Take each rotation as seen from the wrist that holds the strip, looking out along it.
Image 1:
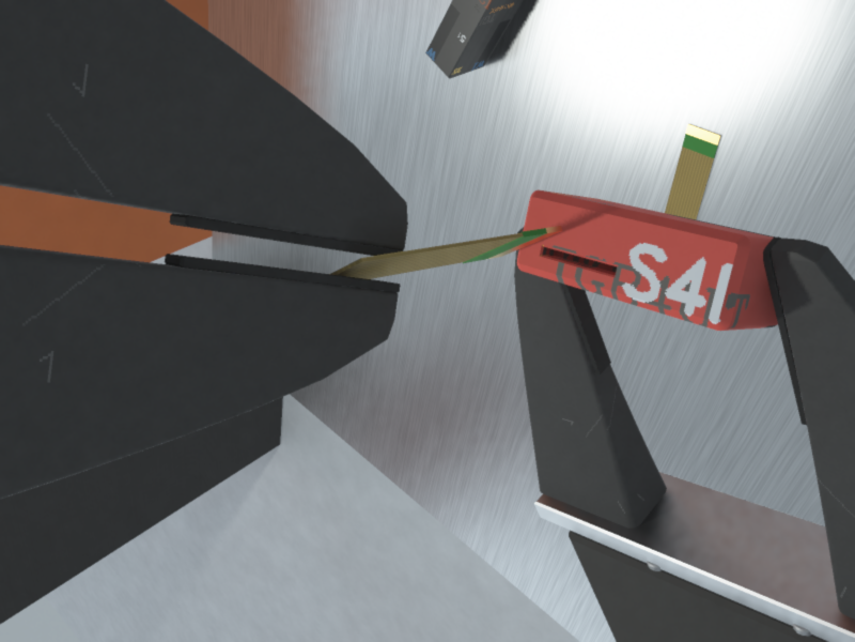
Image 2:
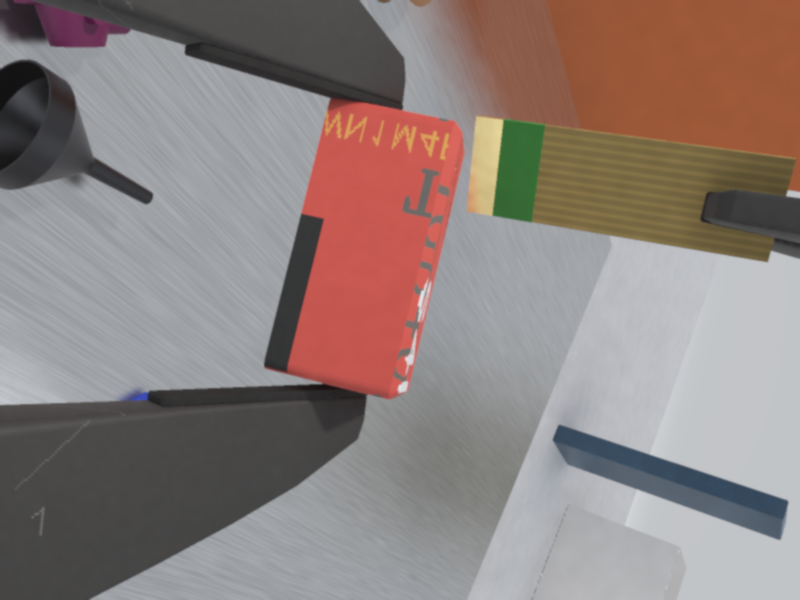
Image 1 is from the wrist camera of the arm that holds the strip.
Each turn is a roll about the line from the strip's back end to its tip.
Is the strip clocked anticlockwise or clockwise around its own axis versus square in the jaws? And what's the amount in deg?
Anticlockwise, 22 degrees

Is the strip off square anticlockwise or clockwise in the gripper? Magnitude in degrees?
Anticlockwise, 22 degrees
